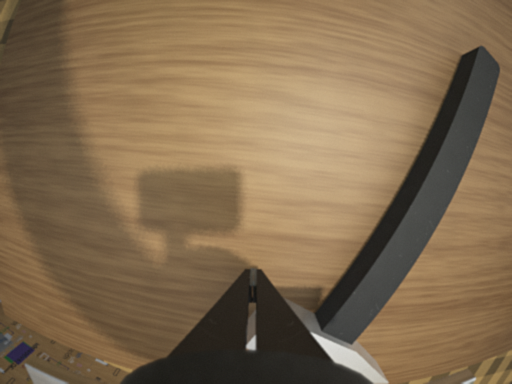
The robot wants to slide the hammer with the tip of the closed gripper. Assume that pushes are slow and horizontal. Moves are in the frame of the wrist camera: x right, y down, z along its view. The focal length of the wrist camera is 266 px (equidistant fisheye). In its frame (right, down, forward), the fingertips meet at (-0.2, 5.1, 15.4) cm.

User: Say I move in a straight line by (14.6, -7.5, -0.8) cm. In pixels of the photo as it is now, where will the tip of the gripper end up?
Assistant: (462, 157)

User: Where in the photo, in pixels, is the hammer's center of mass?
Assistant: (331, 328)

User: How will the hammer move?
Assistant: It slides, and turns clockwise by about 15° (seen from above).
